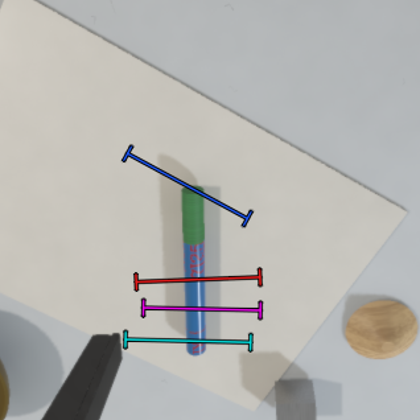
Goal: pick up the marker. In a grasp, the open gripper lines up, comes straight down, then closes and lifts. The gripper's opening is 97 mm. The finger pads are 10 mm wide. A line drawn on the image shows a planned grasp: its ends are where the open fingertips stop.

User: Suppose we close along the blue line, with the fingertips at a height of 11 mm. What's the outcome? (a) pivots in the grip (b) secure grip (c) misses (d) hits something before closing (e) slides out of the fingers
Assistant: e
